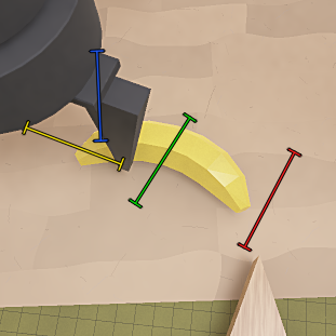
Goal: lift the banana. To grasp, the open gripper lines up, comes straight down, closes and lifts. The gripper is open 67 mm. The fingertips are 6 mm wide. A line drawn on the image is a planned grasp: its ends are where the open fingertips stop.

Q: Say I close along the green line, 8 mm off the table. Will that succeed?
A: Yes.
